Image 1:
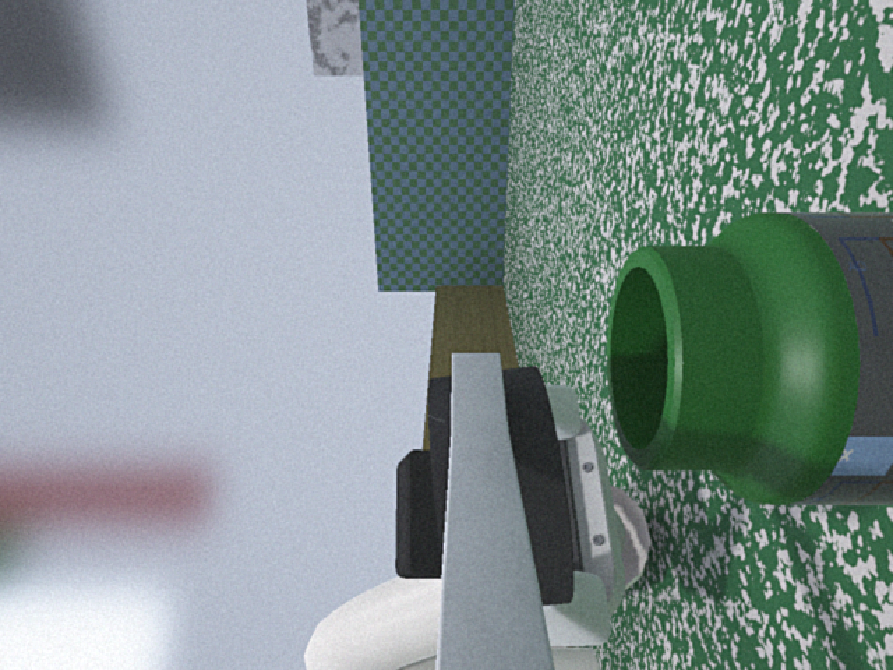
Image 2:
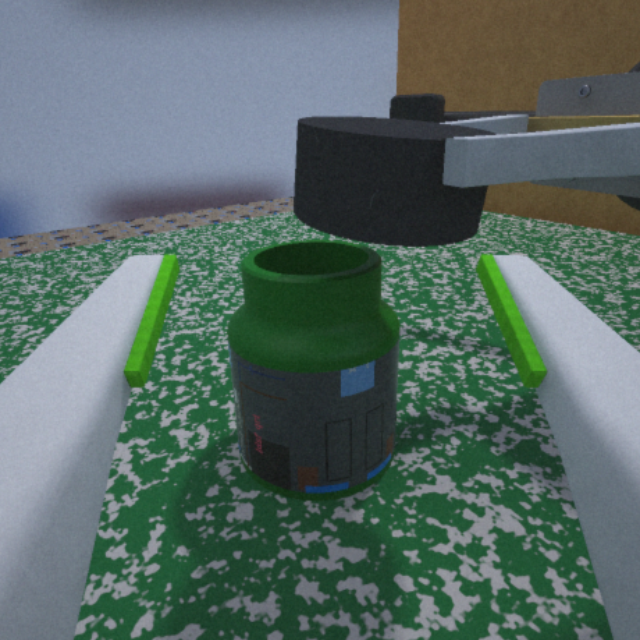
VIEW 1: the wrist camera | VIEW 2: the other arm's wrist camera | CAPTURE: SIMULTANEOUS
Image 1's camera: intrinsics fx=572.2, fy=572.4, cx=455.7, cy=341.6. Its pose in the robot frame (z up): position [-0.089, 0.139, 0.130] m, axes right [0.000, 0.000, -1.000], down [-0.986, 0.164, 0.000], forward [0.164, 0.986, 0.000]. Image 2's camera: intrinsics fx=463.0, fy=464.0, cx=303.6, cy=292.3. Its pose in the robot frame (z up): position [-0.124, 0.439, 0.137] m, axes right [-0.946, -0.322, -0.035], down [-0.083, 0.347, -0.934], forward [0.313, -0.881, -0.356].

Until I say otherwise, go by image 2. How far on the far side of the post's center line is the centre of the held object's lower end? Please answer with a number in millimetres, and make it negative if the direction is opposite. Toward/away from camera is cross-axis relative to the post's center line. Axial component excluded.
-19.9

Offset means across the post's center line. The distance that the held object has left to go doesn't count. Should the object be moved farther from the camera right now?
Yes

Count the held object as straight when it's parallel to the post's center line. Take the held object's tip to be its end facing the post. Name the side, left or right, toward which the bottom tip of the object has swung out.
left

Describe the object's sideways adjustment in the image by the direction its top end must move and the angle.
Left, 6°

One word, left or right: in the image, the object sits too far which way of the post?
right

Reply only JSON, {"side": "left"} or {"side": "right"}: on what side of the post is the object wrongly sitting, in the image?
{"side": "right"}

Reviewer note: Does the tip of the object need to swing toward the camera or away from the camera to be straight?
The tip needs to swing 4° toward the camera.
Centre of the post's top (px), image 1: [634, 357]
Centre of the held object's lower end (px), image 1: [549, 478]
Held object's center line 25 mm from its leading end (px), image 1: [453, 489]
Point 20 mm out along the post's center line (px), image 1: [552, 357]
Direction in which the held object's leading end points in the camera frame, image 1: [0.99, -0.12, -0.02]
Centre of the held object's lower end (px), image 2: [383, 216]
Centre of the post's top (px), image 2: [310, 256]
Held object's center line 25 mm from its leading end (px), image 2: [394, 135]
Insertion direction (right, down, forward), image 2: [0.04, 0.93, 0.36]
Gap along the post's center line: 19.3 mm
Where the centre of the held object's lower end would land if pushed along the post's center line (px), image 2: [382, 272]
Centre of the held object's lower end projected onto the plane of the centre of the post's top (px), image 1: [624, 478]
